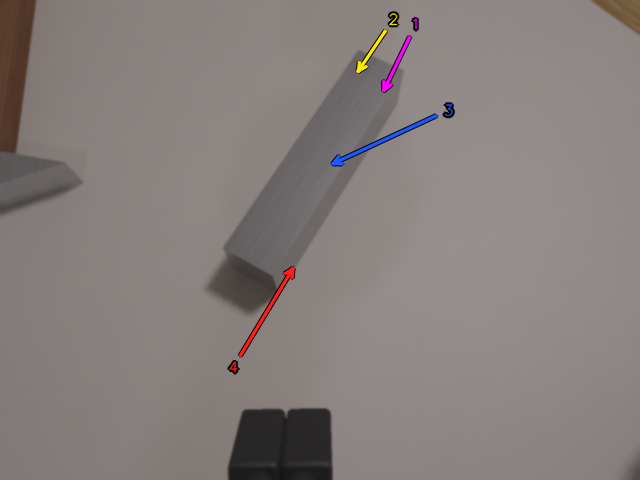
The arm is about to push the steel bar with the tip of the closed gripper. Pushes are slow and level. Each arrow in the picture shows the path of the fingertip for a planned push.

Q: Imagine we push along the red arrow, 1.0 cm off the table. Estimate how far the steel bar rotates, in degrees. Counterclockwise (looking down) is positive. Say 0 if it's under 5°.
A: 0
